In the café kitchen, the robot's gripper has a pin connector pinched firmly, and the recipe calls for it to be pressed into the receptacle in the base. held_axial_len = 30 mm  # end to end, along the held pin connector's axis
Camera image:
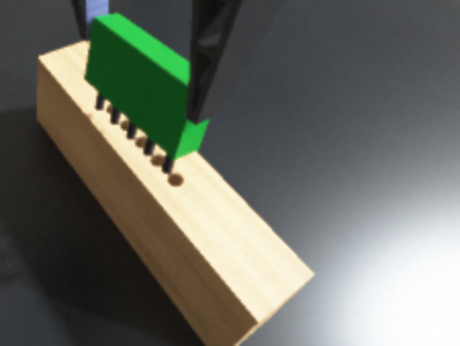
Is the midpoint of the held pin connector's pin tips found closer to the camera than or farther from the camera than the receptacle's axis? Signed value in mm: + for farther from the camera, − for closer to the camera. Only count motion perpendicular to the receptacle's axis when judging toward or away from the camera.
-4
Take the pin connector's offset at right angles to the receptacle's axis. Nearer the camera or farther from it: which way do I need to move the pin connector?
Farther from it.
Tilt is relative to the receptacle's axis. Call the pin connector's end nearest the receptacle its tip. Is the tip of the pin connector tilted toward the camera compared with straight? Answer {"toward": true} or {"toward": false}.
{"toward": true}
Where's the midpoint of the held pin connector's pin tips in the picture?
(130, 137)
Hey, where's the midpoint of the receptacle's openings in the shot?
(141, 141)
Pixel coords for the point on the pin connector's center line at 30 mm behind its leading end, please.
(152, 48)
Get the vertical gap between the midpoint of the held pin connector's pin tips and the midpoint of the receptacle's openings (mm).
6 mm
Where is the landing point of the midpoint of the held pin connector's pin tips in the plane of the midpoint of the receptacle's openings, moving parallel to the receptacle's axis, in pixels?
(127, 148)
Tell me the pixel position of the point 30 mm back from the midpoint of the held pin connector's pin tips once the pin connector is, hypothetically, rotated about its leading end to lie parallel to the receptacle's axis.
(149, 61)
